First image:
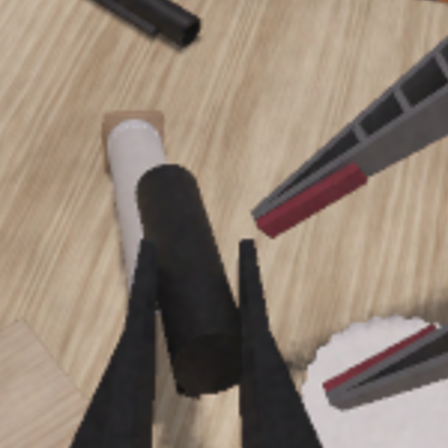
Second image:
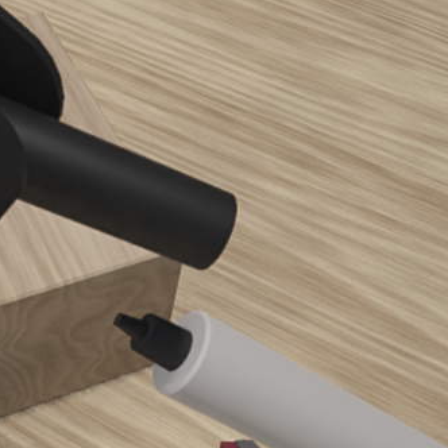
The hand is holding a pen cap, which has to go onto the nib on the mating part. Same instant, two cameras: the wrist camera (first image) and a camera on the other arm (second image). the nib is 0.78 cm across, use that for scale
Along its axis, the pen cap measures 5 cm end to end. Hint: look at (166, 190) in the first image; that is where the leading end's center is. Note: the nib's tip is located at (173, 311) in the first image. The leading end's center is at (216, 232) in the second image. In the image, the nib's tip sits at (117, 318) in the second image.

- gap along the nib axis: 1.1 mm

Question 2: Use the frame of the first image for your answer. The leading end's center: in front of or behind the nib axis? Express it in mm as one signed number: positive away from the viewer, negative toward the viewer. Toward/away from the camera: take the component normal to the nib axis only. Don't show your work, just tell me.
-26.0

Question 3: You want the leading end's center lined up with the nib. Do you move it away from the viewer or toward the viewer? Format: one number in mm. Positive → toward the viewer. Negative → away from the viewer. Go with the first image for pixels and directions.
-26.0
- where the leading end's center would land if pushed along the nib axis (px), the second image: (222, 236)
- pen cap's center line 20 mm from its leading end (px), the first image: (182, 250)
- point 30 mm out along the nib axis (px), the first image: (192, 394)

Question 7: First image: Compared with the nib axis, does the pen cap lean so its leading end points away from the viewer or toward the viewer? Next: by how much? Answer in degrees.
9.8° toward
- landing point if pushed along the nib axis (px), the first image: (165, 188)
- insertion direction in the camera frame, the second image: [0.83, 0.44, 0.34]
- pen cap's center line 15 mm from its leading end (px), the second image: (121, 194)

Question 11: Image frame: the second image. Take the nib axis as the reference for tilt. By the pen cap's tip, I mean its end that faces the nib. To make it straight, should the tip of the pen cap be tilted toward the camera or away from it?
The tip should be tilted 5.9° away from the camera.

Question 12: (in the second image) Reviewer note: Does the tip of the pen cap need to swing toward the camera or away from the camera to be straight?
The tip needs to swing 5.9° away from the camera.
